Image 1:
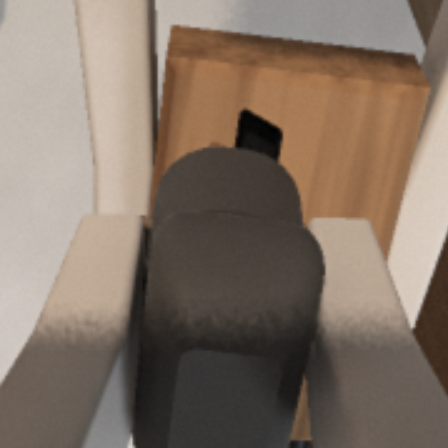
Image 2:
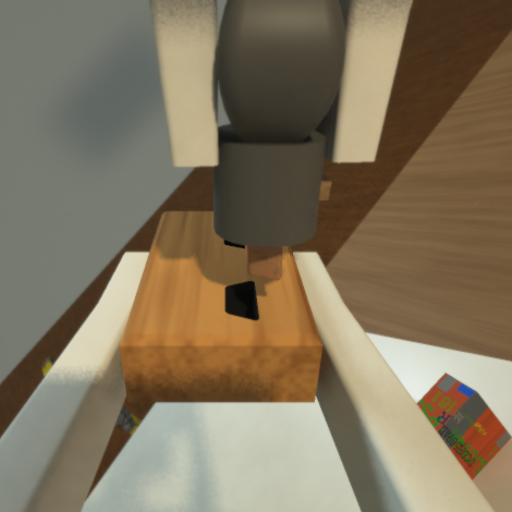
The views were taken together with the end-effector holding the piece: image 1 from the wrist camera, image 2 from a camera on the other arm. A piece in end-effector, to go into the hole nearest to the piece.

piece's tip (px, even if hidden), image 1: [225, 190]
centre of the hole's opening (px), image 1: [255, 160]
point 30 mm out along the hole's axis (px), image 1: [260, 264]
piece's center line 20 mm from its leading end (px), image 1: [224, 263]
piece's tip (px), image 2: [261, 263]
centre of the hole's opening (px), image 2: [240, 299]
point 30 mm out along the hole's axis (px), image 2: [244, 156]
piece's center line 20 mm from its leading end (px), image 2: [266, 166]
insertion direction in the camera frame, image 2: [0.00, 0.87, 0.49]
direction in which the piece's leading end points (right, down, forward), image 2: [0.00, 0.88, 0.48]
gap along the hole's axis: 7.7 mm
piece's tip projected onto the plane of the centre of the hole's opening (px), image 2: [259, 295]
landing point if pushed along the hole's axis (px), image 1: [226, 167]

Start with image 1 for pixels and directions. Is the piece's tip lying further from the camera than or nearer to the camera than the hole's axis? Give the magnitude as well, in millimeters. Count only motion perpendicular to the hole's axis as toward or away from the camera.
1.0 mm further

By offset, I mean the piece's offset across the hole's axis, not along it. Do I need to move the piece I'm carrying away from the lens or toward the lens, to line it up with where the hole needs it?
I need to move it toward the lens.

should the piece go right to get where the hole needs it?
yes

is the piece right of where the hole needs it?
no
